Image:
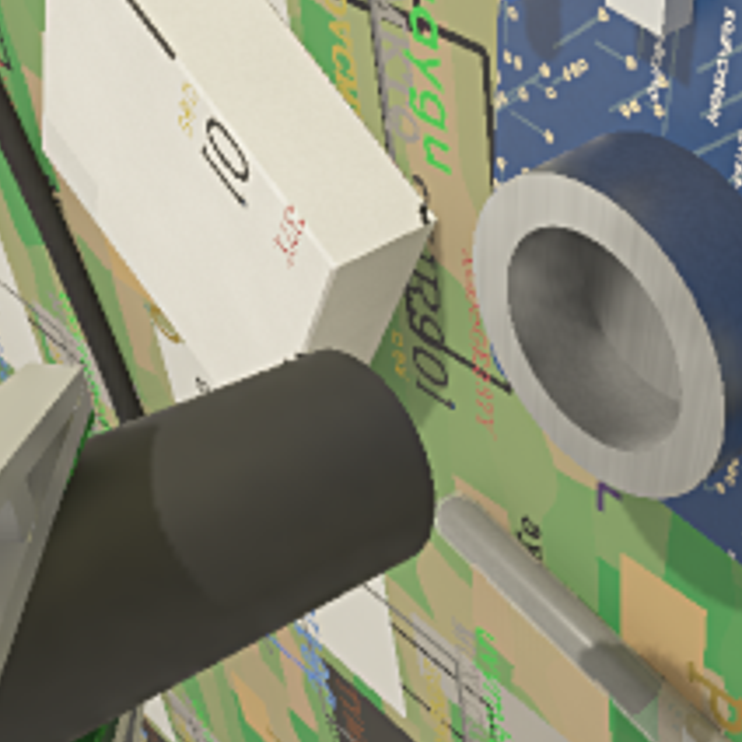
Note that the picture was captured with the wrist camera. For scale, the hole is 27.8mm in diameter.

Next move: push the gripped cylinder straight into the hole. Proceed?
Not yet. Tilt the gripped cylinder's back end 5 degrees toward the bottom of the picture and 9 degrees further from the camera, pivoting on its tip. Move the gripped cylinder 0.2 cm toward the bottom of the picture and 0.4 cm nearer to the camera. Then slide it straight in.
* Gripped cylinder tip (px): (358, 457)
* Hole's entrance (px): (590, 342)
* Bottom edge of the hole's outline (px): (652, 449)
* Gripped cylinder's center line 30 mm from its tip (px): (87, 582)
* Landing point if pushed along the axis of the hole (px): (566, 336)
